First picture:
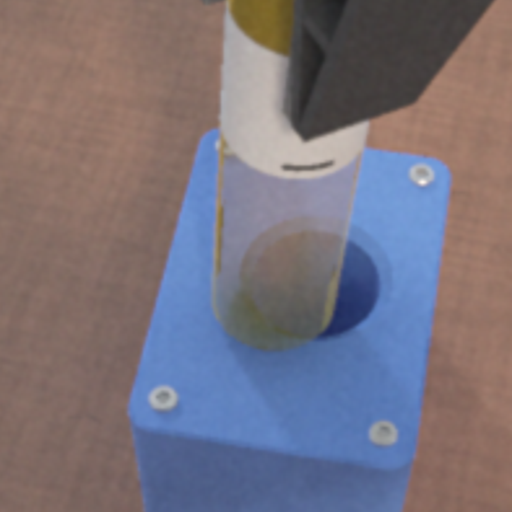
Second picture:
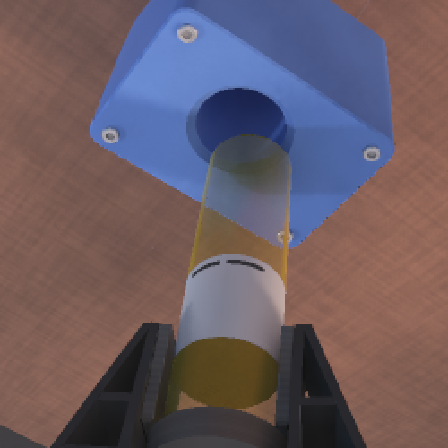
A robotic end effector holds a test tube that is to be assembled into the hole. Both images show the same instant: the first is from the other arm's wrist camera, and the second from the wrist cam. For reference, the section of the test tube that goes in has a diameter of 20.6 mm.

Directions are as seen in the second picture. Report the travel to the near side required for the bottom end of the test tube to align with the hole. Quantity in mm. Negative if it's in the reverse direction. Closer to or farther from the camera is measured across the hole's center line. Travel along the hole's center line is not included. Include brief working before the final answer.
The second picture: tip at (250, 167), hole at (240, 131)
The first picture: tip at (272, 302), hole at (316, 276)
Let g be the gap along the axis, d the offset away from the second picture's camera, and s the offset to the right in the second picture
s ≈ 3.8 mm
In the second picture it looks 8.4 mm out along the axis: 0.59 g + 0.81 d - 0.01 s = 8.4
In the first picture it looks -5.0 mm out along the axis: 0.57 g - 0.32 d - 0.76 s = -5.0
Solving: g = 1.5 mm, d = 9.3 mm
So: 9.3

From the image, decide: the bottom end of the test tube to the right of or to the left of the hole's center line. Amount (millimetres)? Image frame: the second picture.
3.8 mm right

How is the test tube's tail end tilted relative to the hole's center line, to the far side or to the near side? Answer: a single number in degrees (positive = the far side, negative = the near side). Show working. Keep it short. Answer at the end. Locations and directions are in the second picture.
If it were straight, the test tube would be seen about 38° from end-on
It's seen about 35° from end-on
Its tail end leans 38 - 35 = 3° to the near side, so its tip points to the far side
So: -3
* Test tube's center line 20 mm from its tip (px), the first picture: (281, 230)
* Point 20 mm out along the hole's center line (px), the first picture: (321, 205)
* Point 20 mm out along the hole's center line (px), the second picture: (231, 183)
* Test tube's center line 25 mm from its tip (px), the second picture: (242, 230)
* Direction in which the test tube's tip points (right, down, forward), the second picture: [-0.01, -0.63, 0.77]
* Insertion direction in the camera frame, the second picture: [0.00, -0.68, 0.74]
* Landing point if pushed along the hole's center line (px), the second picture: (251, 163)
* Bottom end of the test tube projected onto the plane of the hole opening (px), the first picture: (272, 307)

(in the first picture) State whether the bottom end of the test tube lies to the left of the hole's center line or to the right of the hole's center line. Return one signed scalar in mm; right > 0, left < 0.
-7.2

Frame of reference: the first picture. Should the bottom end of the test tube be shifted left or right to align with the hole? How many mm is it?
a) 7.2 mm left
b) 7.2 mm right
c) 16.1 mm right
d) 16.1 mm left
b
